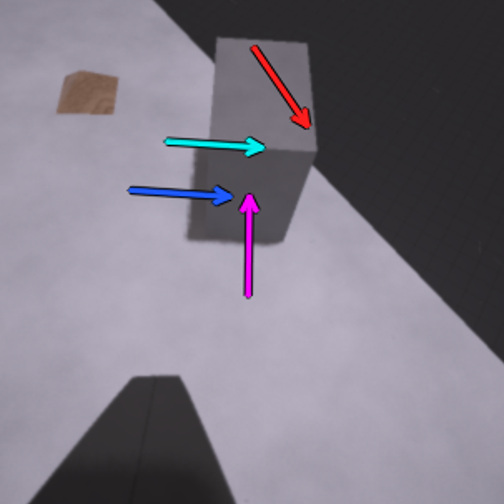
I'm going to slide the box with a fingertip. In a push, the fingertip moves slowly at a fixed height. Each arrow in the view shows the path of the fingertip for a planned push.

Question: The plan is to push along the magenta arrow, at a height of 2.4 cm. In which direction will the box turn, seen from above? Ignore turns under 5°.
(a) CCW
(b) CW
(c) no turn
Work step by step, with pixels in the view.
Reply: The push goes from (248, 295) to (249, 196).
In the view, it goes mostly up.
The center of mass is at (252, 146). Projected to the push's height, it's at (250, 160).
The push's line passes through the center of mass.
Pushing up, through the center of mass, slides it with almost no turn.
Answer: c
